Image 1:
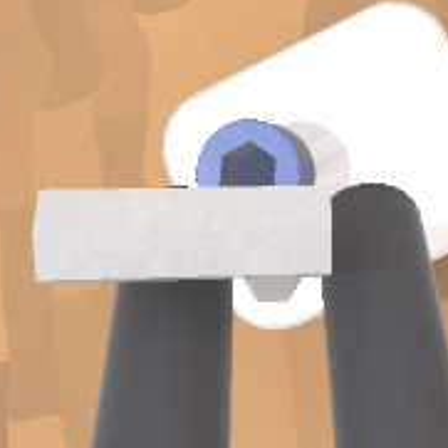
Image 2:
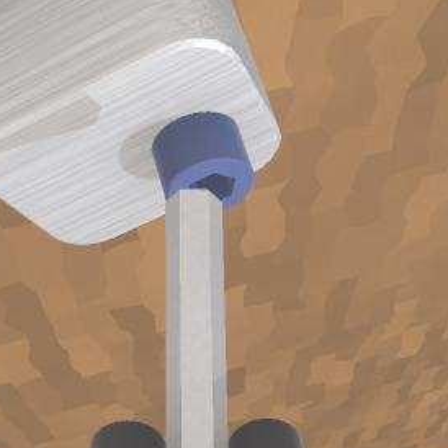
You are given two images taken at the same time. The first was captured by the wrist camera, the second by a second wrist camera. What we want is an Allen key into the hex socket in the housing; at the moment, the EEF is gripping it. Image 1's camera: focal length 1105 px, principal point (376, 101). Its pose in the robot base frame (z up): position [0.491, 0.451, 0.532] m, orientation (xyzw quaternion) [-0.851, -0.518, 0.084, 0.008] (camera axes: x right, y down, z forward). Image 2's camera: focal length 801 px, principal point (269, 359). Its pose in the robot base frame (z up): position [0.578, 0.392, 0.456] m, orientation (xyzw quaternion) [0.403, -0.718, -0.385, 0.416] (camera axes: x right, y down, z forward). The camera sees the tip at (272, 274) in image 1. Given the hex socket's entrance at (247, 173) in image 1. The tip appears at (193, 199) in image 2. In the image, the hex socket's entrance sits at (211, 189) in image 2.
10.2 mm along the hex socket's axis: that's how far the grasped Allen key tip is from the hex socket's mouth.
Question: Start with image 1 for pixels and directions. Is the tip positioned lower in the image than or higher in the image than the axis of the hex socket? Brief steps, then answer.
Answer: Tip at (272, 274), hex socket at (247, 173)
Gap along the axis ≈ 10.2 mm
Pushed straight in, it lands at (288, 270)
Its miss has a component of 97.5 px toward the bottom of the picture
Scale that way ≈ 7.26 px/mm
Offset = 97.5 / 7.26 = 13.4 mm
So: Lower
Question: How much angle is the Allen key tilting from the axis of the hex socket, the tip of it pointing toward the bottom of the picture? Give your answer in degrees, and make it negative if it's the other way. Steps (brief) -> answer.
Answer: Tip at (272, 274)
50 mm back along its center line: (278, 236)
If it were straight, that would be at (136, 306)
The difference has a component of 69.7 px toward the top of the picture
At about 11.99 px/mm, that's 69.7 / 11.99 = 5.8 mm
Its back end leans asin(5.8 / 50) = 7° that way, so its tip points toward the bottom of the picture
So: 7
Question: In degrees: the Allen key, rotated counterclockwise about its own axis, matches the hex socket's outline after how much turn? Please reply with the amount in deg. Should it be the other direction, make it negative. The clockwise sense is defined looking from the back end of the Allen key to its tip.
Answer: 24
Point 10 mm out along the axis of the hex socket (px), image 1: (228, 170)
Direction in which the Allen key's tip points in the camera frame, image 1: [-0.10, 0.22, 0.97]
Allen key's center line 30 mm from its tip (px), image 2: (196, 400)
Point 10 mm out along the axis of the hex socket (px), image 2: (227, 240)
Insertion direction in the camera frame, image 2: [-0.29, -0.89, 0.36]
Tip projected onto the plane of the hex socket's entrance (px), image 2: (176, 143)
